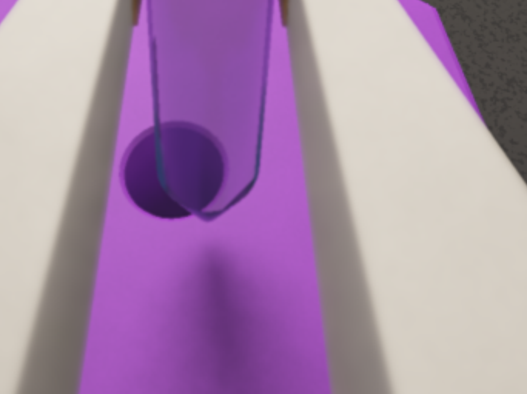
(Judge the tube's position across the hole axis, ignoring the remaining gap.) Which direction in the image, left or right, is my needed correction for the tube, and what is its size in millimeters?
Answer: Left, 6.9 mm
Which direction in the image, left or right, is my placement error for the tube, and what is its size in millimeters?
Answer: Right, 6.9 mm
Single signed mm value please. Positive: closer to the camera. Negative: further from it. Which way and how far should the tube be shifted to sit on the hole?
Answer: -14.0
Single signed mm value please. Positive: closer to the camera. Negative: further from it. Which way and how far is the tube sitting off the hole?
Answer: 14.0
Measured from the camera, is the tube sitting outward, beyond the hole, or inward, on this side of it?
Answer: Inward
